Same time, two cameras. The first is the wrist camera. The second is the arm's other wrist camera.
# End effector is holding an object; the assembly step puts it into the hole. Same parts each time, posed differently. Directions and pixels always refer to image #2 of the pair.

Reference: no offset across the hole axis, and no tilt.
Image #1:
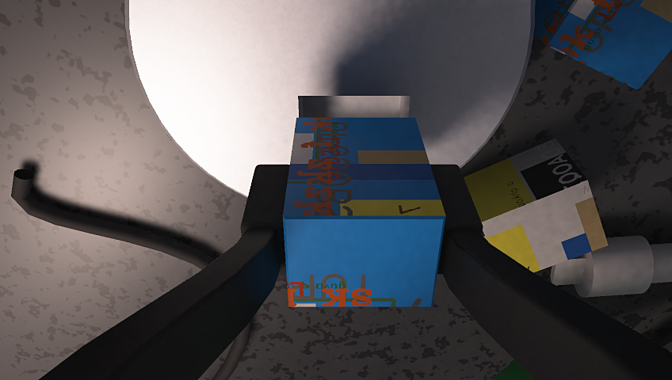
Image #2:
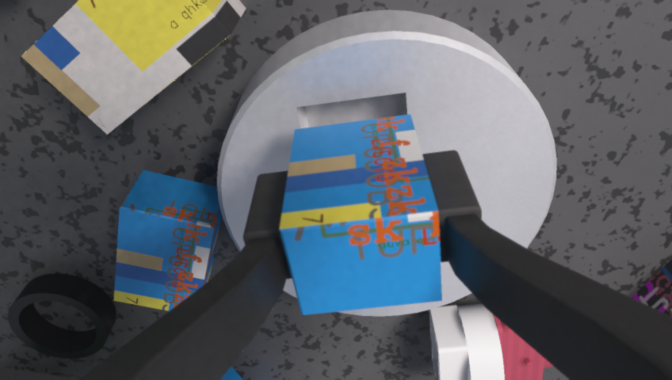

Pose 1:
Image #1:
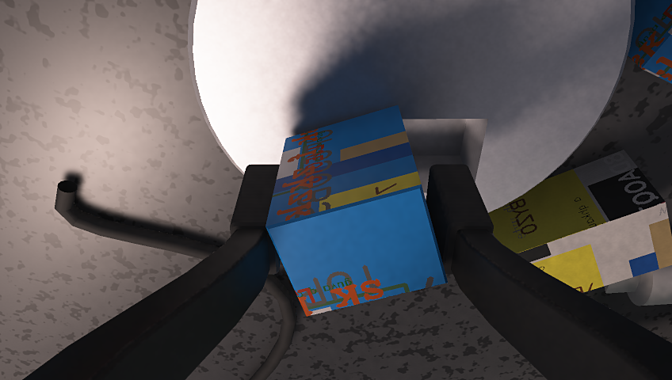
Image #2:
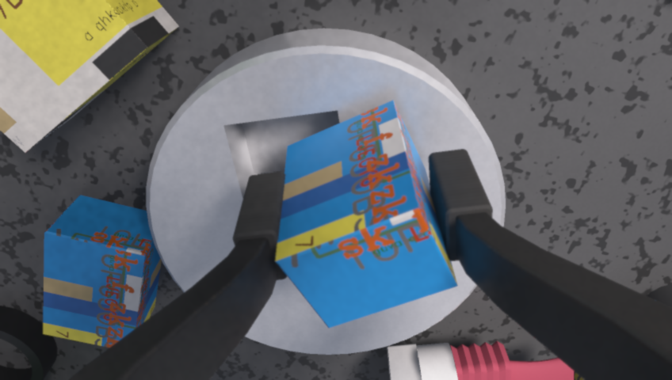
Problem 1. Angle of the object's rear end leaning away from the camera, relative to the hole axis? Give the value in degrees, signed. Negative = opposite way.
8.7
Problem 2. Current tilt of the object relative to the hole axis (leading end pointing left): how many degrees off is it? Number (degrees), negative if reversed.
2.8
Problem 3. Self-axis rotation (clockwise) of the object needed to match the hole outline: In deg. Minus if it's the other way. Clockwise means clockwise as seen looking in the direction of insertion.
17.8
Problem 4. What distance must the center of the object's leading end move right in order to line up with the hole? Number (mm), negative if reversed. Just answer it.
-17

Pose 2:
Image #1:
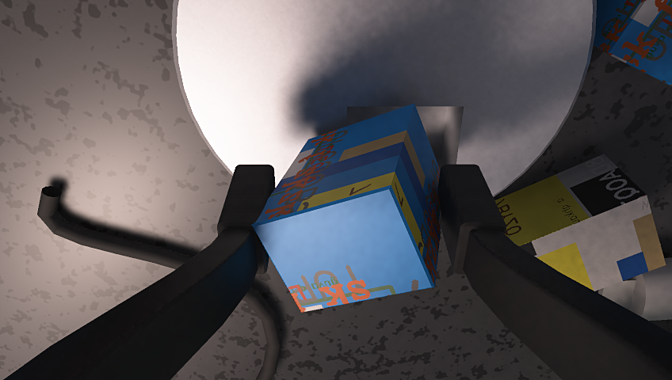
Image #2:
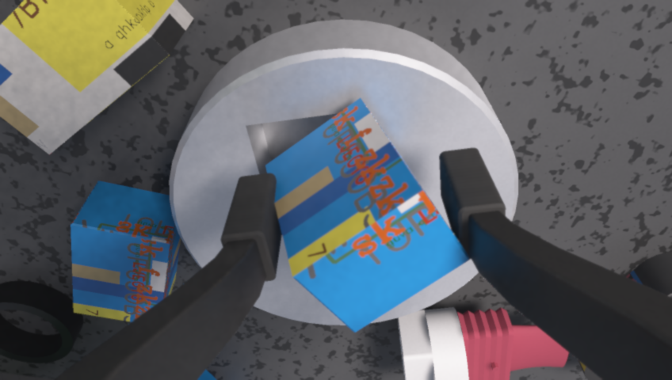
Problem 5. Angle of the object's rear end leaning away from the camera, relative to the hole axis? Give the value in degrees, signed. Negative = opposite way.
-2.7
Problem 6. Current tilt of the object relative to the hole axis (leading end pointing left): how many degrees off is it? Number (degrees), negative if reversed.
13.0
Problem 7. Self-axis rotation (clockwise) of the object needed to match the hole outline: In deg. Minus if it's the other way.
24.5
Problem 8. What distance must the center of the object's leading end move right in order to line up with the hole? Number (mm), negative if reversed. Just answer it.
-6

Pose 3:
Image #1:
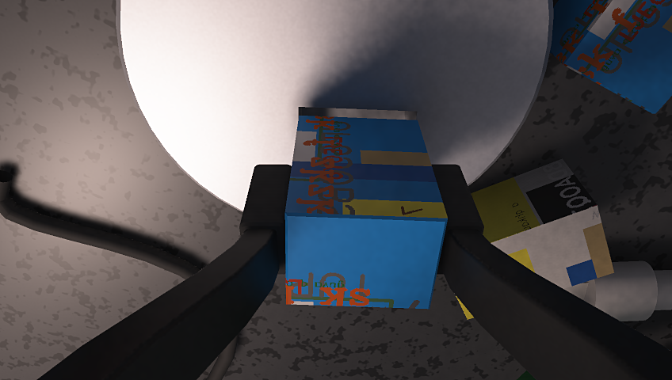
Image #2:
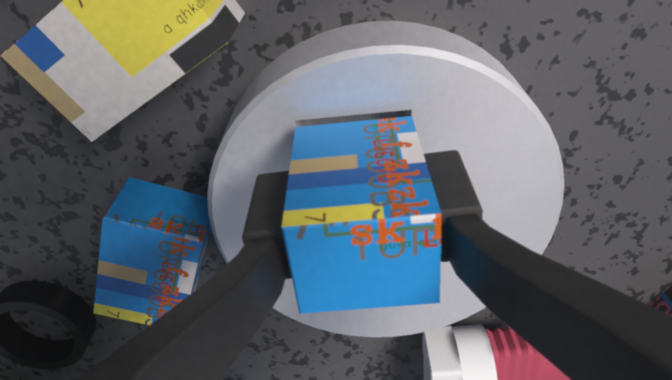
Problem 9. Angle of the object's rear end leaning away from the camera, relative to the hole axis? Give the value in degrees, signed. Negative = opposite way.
0.0
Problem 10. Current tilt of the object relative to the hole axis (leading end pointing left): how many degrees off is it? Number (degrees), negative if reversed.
0.3
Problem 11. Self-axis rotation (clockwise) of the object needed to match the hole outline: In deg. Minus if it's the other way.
0.0
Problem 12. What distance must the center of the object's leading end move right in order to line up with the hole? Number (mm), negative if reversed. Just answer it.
0

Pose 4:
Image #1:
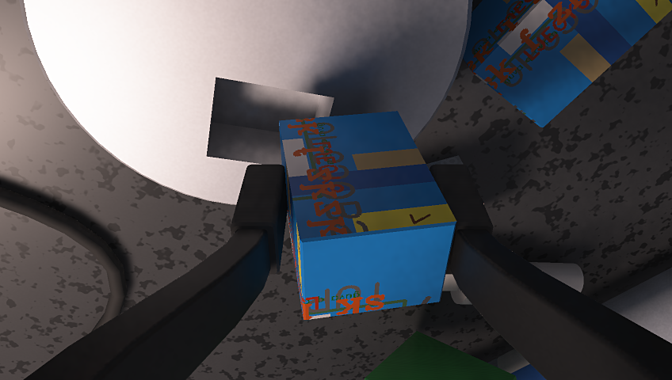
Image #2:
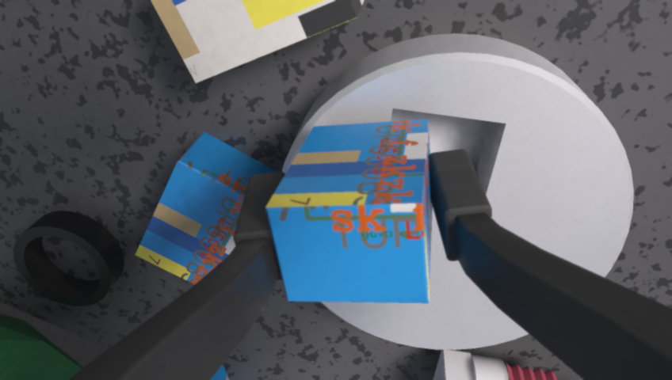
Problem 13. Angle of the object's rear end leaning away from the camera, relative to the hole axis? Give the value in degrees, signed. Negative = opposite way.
-0.6
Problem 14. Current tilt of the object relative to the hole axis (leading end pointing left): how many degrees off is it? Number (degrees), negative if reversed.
-3.8
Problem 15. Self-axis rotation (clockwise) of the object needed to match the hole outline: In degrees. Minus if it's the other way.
13.6
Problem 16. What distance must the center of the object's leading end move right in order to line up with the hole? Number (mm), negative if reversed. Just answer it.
16
